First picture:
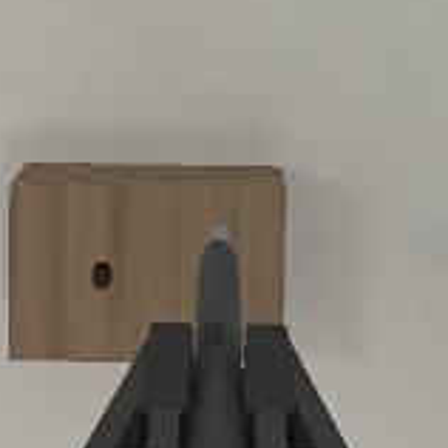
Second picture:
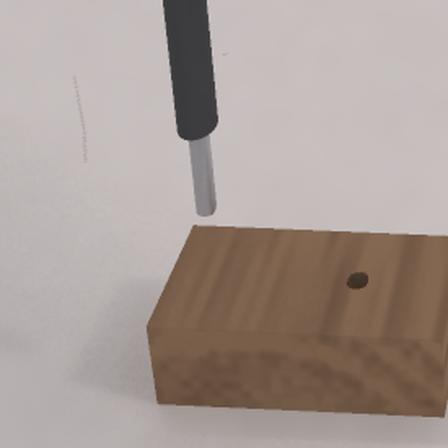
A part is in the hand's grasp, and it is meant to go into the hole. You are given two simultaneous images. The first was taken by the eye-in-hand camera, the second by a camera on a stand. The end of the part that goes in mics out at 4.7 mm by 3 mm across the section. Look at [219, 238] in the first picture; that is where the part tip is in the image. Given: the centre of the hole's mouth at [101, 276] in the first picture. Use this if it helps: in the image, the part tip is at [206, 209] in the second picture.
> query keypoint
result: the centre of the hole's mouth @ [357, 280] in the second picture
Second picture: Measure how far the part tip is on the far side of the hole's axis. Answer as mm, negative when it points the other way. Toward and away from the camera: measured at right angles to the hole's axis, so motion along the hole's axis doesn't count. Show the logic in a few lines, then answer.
The second picture: tip at [206, 209], hole at [357, 280]
The first picture: tip at [219, 238], hole at [101, 276]
Let g be the gap along the axis, d the offset away from the second picture's camera, and s the offset to the right in the second picture
s ≈ -24.7 mm
In the second picture it looks 13.3 mm out along the axis: 0.83 g + 0.56 d + 0.03 s = 13.3
In the first picture it looks -11.2 mm out along the axis: 0.34 g + 0.8 d + 0.49 s = -11.2
Solving: g = 22.7 mm, d = -8.5 mm
Answer: -8.5

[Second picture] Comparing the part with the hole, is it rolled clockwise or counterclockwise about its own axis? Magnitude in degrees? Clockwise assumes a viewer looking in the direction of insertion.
2° counterclockwise

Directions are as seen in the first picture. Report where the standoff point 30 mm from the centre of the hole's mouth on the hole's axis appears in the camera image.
[80, 341]

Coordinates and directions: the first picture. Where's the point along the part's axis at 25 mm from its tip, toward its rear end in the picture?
[218, 300]

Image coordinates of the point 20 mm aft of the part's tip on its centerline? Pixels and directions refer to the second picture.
[195, 101]

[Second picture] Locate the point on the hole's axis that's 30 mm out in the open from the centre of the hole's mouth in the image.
[349, 135]

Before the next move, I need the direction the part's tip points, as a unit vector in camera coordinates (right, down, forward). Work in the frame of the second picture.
[-0.02, 0.88, 0.48]

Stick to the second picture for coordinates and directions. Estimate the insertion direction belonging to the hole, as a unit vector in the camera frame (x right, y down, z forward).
[-0.02, 0.86, 0.52]

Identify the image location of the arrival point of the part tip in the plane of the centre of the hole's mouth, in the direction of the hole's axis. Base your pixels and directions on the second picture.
[219, 322]

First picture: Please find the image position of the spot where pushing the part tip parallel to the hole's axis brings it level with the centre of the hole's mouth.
[220, 200]

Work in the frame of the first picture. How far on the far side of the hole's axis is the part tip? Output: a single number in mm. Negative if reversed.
-18.1

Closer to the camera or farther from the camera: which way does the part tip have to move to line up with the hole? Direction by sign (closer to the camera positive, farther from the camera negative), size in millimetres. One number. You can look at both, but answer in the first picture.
-18.1

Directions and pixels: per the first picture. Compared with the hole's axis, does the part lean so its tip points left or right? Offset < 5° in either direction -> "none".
none

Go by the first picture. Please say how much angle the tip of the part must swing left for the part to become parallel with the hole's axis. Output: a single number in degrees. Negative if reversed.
-1
